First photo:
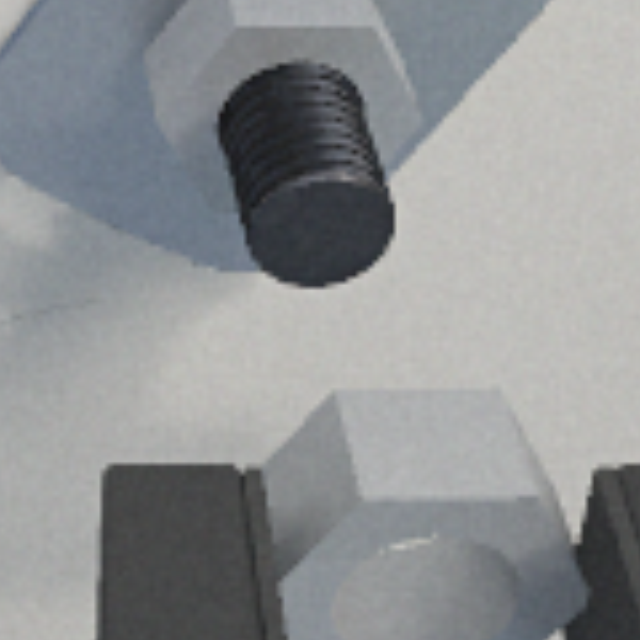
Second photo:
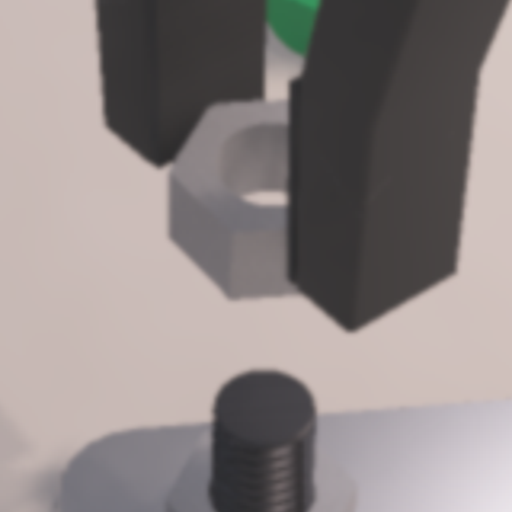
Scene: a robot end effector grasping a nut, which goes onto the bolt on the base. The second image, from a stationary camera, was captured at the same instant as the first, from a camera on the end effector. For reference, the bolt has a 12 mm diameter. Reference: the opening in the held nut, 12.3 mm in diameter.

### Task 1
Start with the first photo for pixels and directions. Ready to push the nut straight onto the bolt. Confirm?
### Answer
Yes. It's lined up and straight, so push it straight on.
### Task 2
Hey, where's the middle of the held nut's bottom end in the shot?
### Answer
[394, 488]
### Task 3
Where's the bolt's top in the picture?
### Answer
[322, 234]
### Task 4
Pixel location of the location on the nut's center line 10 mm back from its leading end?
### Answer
[425, 600]
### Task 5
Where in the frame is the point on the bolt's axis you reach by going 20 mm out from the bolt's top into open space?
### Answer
[373, 414]
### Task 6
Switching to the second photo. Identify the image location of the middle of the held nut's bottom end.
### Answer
[271, 232]
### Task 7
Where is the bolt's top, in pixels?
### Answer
[264, 405]
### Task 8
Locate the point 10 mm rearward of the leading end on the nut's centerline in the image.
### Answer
[273, 165]
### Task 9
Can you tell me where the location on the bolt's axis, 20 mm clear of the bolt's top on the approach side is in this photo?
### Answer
[269, 280]
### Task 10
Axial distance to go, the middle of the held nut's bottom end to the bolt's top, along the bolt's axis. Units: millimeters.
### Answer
27 mm
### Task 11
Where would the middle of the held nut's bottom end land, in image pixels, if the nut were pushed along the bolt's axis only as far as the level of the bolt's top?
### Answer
[264, 405]
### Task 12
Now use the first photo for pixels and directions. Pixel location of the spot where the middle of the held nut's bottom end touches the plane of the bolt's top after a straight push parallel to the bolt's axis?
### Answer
[322, 234]
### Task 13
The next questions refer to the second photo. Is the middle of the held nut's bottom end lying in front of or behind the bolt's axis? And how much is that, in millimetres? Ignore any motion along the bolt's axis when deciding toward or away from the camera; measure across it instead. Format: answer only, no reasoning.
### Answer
0 mm
